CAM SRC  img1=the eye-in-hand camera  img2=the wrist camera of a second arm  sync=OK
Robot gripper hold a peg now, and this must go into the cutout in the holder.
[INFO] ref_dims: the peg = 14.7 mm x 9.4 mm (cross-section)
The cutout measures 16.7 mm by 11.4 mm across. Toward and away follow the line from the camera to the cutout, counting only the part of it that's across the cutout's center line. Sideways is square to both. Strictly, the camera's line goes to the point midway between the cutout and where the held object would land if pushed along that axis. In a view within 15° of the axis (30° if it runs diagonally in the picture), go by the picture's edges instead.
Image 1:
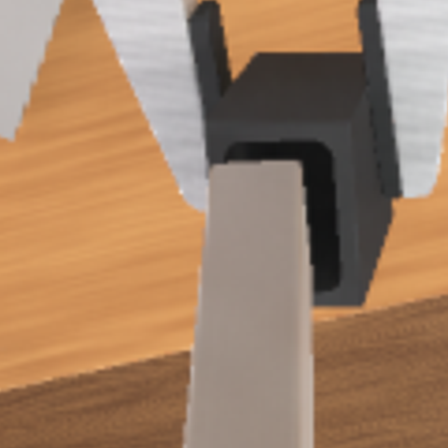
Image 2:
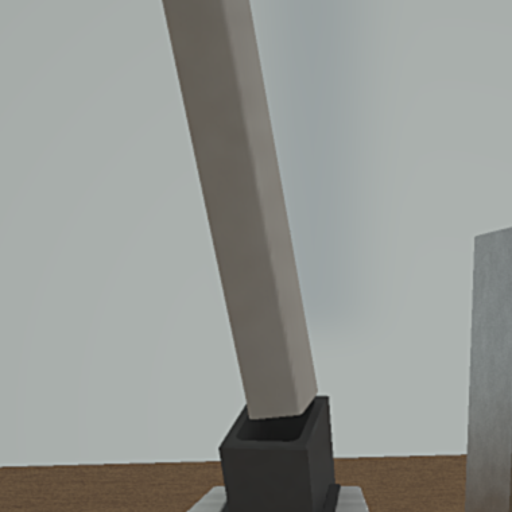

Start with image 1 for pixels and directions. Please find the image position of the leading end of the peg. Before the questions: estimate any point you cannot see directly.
[261, 225]
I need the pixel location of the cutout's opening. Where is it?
[283, 218]
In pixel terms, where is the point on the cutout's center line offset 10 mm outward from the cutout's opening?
[268, 247]
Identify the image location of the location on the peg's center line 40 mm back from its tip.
[253, 432]
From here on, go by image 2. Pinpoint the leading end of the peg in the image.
[285, 404]
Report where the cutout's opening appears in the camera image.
[277, 418]
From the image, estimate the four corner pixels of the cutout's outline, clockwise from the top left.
[258, 397], [316, 398], [298, 442], [232, 440]
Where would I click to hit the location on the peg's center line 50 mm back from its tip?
[228, 104]
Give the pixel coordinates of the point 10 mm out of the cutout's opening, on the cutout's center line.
[271, 368]
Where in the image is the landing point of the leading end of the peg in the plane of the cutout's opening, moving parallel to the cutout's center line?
[287, 418]
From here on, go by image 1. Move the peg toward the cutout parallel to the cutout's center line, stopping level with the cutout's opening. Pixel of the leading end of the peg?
[266, 217]
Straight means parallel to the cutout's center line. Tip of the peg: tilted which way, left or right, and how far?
11° to the left
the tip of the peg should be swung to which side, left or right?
right
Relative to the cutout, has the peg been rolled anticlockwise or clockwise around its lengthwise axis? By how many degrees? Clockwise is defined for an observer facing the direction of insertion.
0°
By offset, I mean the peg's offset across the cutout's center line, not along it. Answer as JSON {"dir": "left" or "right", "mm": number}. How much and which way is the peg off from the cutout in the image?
{"dir": "left", "mm": 2}
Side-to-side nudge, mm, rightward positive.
2 mm
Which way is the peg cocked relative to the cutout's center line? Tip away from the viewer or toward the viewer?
toward
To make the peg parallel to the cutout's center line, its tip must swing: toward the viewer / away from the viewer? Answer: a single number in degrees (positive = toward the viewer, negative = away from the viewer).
-4
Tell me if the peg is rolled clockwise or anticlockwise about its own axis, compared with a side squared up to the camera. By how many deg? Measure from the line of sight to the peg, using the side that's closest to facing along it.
anticlockwise, 8°
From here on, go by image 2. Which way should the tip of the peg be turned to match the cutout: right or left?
Left
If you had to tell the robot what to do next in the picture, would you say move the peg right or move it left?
I'd say move it left.
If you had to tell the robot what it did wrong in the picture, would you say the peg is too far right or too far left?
I'd say it's too far right.
